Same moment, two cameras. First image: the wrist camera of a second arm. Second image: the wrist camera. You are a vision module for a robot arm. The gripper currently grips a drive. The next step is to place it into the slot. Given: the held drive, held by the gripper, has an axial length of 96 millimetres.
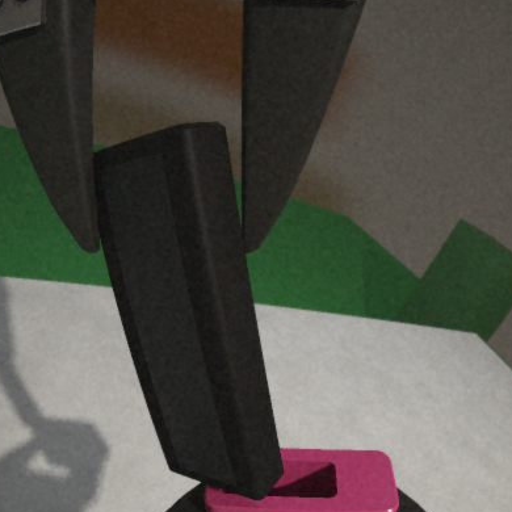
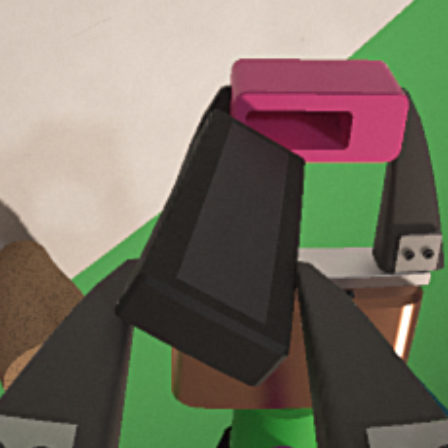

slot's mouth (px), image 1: (278, 477)
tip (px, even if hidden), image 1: (225, 474)
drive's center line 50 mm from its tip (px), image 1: (185, 322)
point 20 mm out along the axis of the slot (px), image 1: (279, 432)
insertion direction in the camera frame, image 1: [-0.03, 0.86, 0.51]
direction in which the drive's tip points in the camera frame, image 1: [0.13, 0.91, 0.40]
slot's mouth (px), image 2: (298, 130)
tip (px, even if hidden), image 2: (251, 149)
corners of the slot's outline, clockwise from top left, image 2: (246, 109), (354, 110), (348, 150), (243, 149)
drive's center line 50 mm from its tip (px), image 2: (231, 225)
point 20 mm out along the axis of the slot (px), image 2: (306, 162)
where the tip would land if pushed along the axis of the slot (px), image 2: (250, 141)
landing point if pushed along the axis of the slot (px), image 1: (226, 484)
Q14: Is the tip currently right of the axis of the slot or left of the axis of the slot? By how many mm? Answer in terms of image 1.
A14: left, 16.7 mm
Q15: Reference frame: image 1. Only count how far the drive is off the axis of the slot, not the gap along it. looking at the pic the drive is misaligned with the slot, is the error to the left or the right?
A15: to the left
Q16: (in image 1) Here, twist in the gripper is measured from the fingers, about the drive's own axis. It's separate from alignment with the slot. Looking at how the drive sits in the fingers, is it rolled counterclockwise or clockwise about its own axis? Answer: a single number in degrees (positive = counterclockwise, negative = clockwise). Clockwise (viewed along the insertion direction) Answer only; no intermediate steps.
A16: -27
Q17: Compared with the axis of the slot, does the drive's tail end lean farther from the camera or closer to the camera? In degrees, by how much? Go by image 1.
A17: farther, 8°
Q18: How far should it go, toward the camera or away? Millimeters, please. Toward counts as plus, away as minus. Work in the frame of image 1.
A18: -2.4 mm
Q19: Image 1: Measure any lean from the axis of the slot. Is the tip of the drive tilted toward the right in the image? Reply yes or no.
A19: yes
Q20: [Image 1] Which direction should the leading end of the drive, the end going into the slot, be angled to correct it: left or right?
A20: left
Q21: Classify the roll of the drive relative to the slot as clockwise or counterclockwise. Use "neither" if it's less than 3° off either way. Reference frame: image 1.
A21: clockwise
